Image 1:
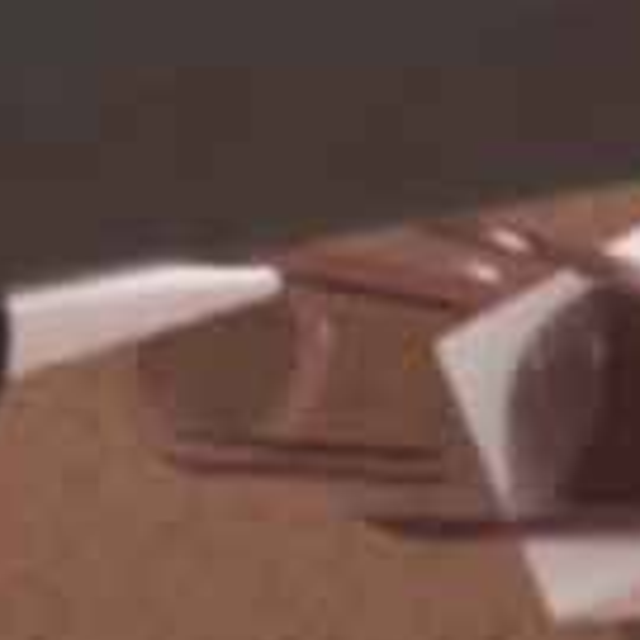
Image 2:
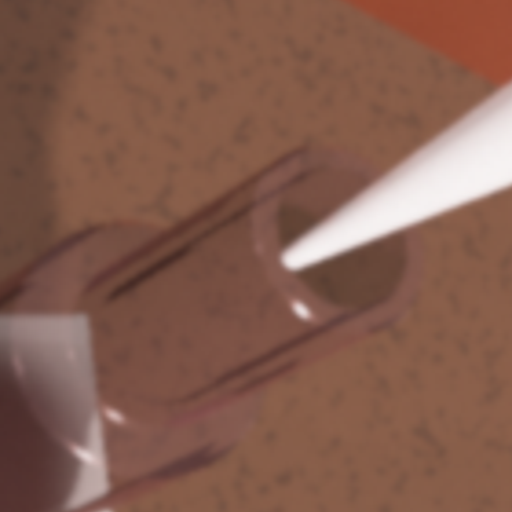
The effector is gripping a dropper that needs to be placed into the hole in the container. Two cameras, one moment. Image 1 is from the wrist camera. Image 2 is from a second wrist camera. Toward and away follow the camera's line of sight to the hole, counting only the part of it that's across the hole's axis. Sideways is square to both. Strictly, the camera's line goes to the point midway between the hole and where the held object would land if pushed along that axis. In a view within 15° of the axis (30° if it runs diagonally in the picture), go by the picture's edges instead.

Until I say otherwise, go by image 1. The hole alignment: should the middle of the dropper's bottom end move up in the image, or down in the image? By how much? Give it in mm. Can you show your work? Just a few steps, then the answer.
Leading end at (270, 282), hole at (215, 353)
Gap along the axis ≈ 0.4 mm
Pushed straight in, it lands at (272, 283)
Its miss has a component of 78.1 px up in the image
Scale that way ≈ 9.81 px/mm
Offset = 78.1 / 9.81 = 8.0 mm
=> 8.0 mm down

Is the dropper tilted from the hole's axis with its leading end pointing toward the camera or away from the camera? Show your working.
If it were straight, the dropper would be seen about 33° from end-on
It's seen about 40° from end-on
Its back end leans 40 - 33 = 7° away from the camera, so its leading end points toward the camera
=> Toward

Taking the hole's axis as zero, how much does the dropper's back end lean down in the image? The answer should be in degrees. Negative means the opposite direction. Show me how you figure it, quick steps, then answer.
Leading end at (270, 282)
30 mm back along its center line: (55, 313)
If it were straight, that would be at (90, 251)
The difference has a component of 66.8 px down in the image
At about 10.95 px/mm, that's 66.8 / 10.95 = 6.1 mm
Its back end leans asin(6.1 / 30) = 12° that way, so its leading end points up in the image
=> +12

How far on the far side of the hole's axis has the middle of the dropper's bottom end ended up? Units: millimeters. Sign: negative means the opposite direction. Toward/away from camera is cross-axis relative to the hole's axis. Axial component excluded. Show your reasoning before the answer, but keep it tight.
Image 1: leading end at (270, 282), hole at (215, 353)
Image 2: leading end at (290, 259), hole at (344, 236)
Let g be the gap along the axis, d the offset away from image 1's camera, and s the offset downward in image 1
s ≈ -8.0 mm
In image 1 it looks -4.2 mm out along the axis: 0.56 g + 0.83 d + 0.03 s = -4.2
In image 2 it looks -0.8 mm across the axis (down is positive): 0.89 d - 0.46 s = -0.8
Solving: g = 0.4 mm, d = -5.0 mm
=> -5.0
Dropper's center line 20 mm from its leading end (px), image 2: (414, 190)
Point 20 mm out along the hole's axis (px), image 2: (443, 181)
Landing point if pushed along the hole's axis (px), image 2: (288, 260)

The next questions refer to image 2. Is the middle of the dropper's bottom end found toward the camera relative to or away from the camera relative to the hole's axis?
Toward
